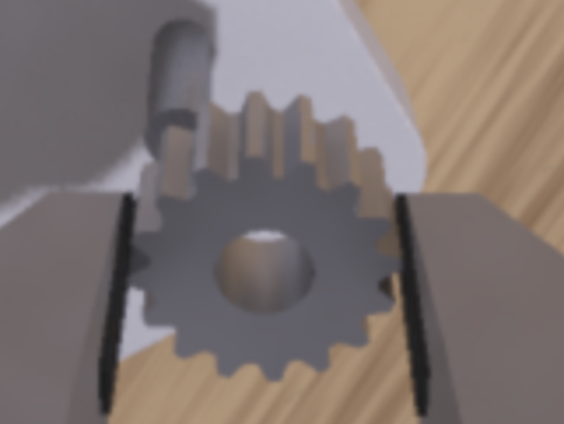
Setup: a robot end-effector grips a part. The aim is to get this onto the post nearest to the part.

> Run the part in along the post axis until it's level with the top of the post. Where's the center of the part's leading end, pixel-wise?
[259, 125]
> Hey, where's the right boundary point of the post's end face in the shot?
[212, 138]
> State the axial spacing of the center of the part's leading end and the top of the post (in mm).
17.4 mm
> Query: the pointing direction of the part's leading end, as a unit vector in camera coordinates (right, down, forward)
[0.00, -0.43, 0.90]
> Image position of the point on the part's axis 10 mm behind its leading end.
[264, 259]
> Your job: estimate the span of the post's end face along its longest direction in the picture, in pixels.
68 px
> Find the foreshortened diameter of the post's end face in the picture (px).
61 px
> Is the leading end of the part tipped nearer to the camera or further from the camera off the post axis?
nearer
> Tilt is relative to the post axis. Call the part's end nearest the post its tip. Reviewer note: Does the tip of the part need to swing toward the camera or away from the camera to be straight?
The tip needs to swing 4° away from the camera.
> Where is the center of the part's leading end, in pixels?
[264, 201]
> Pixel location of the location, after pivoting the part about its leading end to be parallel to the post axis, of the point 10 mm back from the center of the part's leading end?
[268, 252]
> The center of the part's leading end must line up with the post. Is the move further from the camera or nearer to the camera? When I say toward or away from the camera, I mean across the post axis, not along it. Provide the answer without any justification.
further
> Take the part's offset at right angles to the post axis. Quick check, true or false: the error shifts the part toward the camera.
True
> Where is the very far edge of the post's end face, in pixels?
[179, 169]
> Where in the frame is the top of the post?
[178, 139]
